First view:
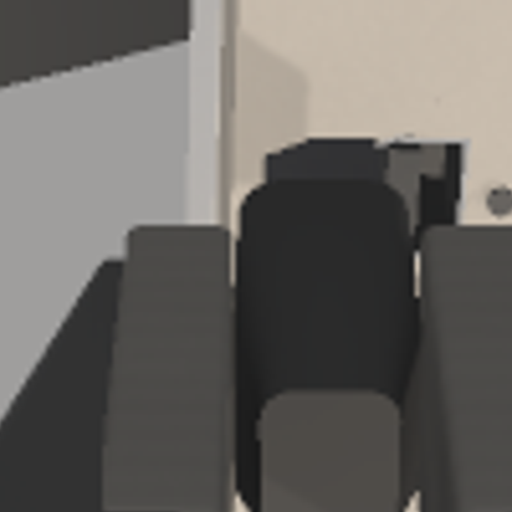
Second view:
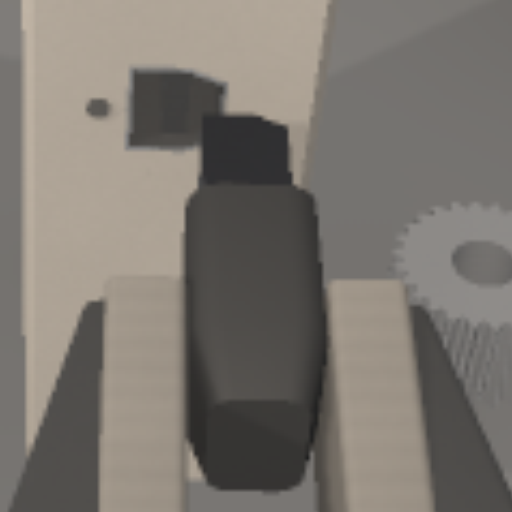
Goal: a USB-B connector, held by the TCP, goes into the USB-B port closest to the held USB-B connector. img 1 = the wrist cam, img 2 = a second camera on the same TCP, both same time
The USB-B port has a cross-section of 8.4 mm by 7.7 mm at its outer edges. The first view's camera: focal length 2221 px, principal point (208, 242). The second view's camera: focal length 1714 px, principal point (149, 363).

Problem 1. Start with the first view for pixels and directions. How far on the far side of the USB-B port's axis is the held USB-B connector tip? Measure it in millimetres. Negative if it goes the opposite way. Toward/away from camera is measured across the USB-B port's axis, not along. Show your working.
The first view: tip at (319, 192), USB-B port at (402, 197)
The second view: tip at (242, 149), USB-B port at (176, 110)
Let g be the gap along the axis, d the offset away from the first view's camera, and s the offset to the right in the first view
s ≈ -5.5 mm
In the first view it looks -1.0 mm out along the axis: 0.46 g + 0.89 d + 0.04 s = -1.0
In the second view it looks 3.3 mm out along the axis: 0.63 g - 0.77 d + 0.05 s = 3.3
Solving: g = 2.8 mm, d = -2.3 mm
Answer: -2.3
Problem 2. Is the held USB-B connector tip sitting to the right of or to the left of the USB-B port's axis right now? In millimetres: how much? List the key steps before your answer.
Tip at (319, 192), USB-B port at (402, 197)
Gap along the axis ≈ 2.8 mm
Pushed straight in, it lands at (318, 173)
Its miss has a component of 82.4 px to the left
Scale that way ≈ 14.86 px/mm
Offset = 82.4 / 14.86 = 5.5 mm
Answer: left, 5.5 mm
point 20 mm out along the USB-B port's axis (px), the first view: (420, 350)
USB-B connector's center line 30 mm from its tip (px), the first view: (328, 442)
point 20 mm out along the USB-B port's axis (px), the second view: (176, 274)
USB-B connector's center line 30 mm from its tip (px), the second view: (255, 415)
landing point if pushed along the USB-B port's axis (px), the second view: (241, 128)
